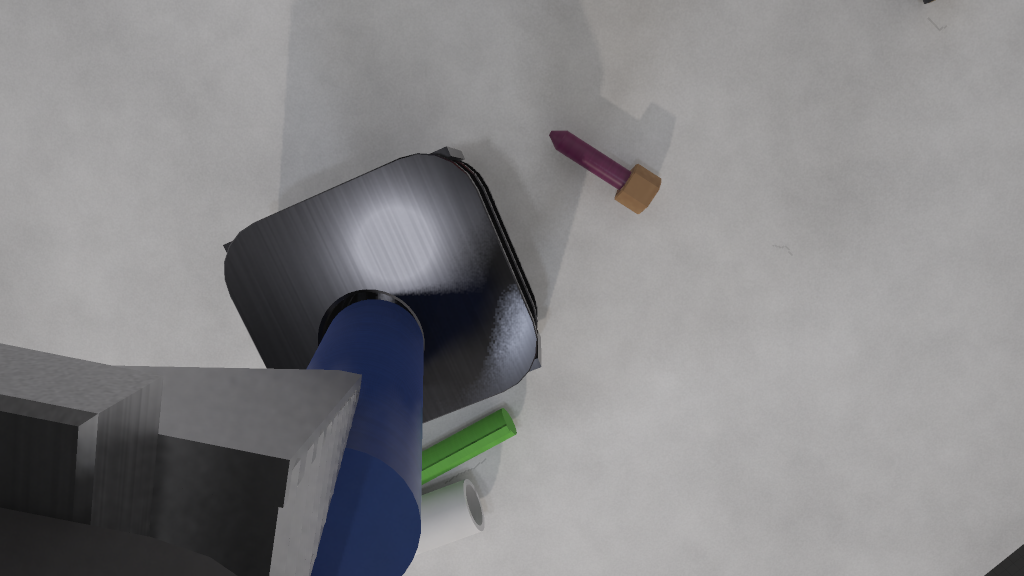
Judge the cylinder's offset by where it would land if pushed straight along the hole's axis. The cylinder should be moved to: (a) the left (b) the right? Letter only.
a
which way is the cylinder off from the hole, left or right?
right
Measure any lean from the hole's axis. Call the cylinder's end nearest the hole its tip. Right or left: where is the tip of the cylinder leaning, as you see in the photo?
left
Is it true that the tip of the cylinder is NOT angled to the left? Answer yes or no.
no
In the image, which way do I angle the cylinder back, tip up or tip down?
Tip down
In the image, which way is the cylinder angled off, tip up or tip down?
Tip up
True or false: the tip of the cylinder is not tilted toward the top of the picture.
False
